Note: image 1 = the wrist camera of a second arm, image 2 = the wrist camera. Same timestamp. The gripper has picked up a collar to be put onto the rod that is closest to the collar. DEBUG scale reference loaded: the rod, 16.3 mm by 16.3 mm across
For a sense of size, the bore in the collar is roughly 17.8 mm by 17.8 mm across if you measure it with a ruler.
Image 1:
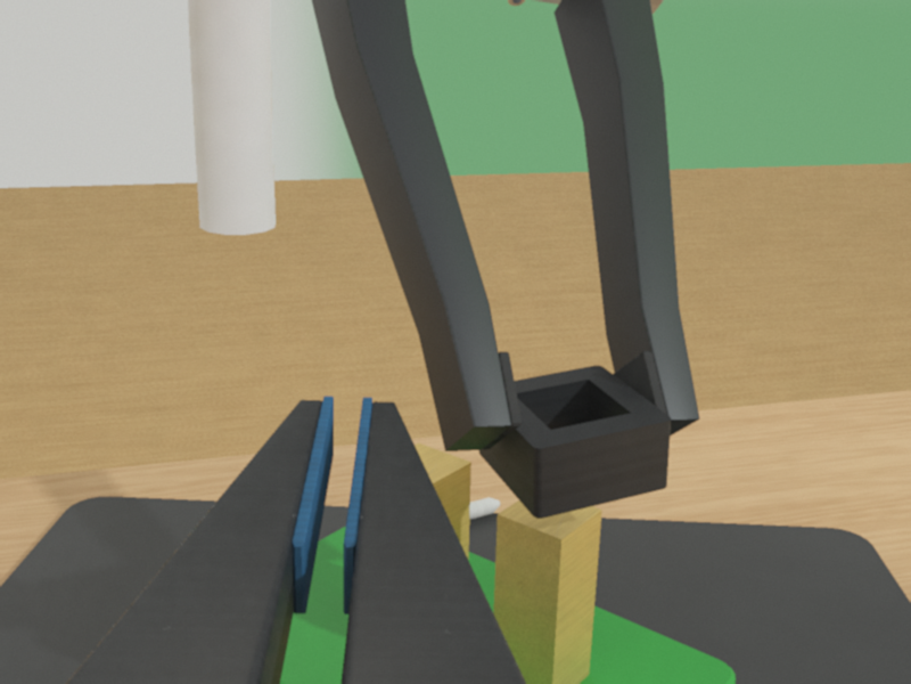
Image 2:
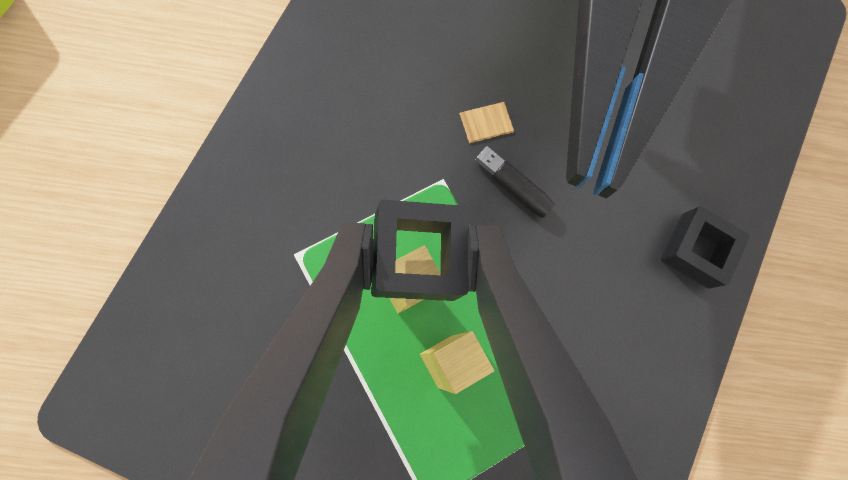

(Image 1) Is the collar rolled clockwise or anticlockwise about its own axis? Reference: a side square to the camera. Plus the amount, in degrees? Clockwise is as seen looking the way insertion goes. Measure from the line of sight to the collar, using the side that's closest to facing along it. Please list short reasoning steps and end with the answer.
Across its bottom, its midline runs from (504, 484) to (631, 455)
Square to the camera, that would run from (498, 467) to (641, 472)
So it's rolled about 28° anticlockwise
Answer: Anticlockwise, 28 degrees
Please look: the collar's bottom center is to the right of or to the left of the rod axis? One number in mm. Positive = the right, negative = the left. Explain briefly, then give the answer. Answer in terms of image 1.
Bottom at (569, 469), rod at (550, 511)
Gap along the axis ≈ 12.0 mm
Pushed straight on, it lands at (566, 520)
Its miss has a component of 16.8 px to the right
Scale that way ≈ 4.68 px/mm
Offset = 16.8 / 4.68 = 3.6 mm
Answer: +3.6
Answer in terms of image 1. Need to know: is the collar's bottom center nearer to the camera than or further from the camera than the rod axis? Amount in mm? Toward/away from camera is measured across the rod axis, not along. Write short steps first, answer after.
Bottom at (569, 469), rod at (550, 511)
Gap along the axis ≈ 12.0 mm
Pushed straight on, it lands at (566, 520)
Its miss has a component of 7.4 px nearer to the camera
Scale that way ≈ 2.29 px/mm
Offset = 7.4 / 2.29 = 3.2 mm
Answer: Nearer, 3.2 mm
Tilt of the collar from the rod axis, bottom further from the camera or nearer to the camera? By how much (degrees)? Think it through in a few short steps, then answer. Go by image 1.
If it were straight, the collar would be seen about 64° from end-on
It's seen about 60° from end-on
Its back end leans 64 - 60 = 4° nearer to the camera, so its bottom points further from the camera
Answer: Further, 4 degrees
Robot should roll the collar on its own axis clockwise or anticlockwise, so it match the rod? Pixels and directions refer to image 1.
anticlockwise
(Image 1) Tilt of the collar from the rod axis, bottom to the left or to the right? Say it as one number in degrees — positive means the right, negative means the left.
+2
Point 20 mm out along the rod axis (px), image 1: (555, 427)
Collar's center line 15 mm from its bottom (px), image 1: (570, 405)
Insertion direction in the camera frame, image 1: [-0.02, 0.94, 0.33]
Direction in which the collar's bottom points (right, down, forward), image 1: [0.03, 0.92, 0.38]
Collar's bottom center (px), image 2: (415, 256)
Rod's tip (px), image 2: (415, 274)
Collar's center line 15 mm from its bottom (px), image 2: (423, 247)
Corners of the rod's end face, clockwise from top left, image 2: (385, 265), (424, 244), (446, 283), (407, 304)
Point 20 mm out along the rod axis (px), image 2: (422, 266)
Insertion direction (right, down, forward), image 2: [-0.12, 0.19, 0.97]
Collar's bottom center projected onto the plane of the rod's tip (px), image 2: (411, 262)
